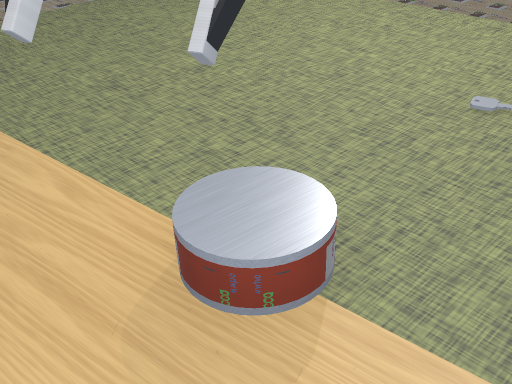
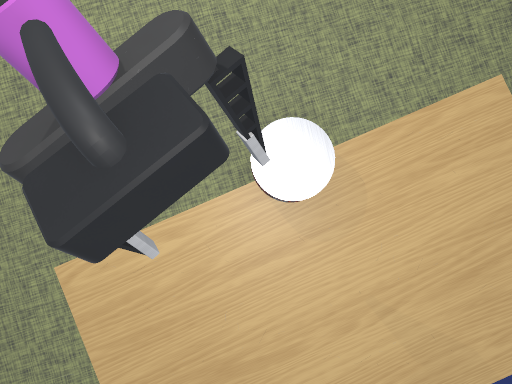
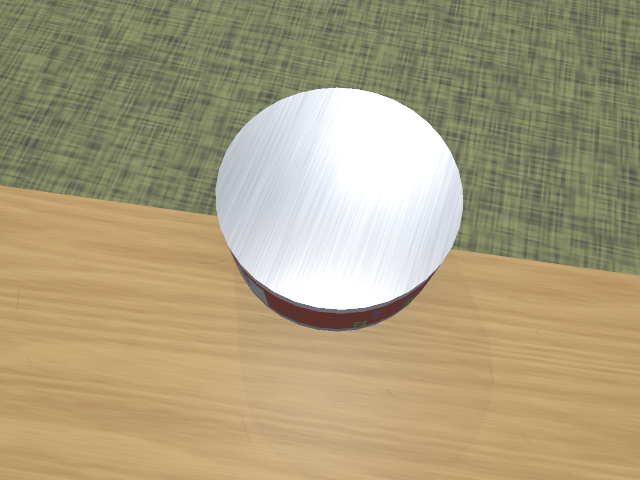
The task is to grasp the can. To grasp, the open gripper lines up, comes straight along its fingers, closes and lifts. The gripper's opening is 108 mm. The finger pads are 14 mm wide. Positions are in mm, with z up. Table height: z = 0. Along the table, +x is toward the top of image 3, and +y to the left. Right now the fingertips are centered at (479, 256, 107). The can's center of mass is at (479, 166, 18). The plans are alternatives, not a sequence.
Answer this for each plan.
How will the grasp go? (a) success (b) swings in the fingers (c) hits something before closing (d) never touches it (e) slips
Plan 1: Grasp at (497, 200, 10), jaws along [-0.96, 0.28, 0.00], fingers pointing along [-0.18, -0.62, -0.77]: e
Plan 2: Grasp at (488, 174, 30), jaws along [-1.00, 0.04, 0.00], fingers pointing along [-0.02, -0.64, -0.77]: a
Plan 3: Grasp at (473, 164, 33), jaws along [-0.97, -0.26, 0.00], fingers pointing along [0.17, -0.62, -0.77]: a
